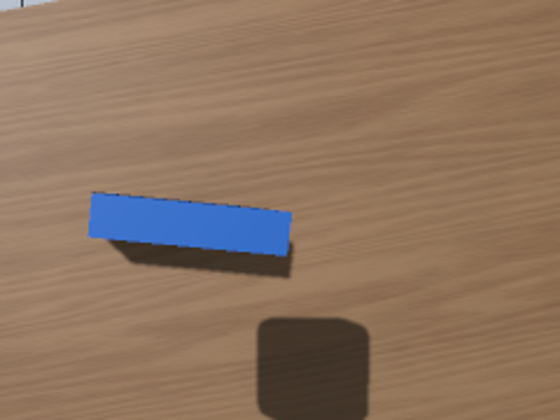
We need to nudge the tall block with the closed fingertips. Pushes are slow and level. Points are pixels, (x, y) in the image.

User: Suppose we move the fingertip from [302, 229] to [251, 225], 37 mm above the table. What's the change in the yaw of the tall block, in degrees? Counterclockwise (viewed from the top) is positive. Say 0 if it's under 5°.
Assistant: 0
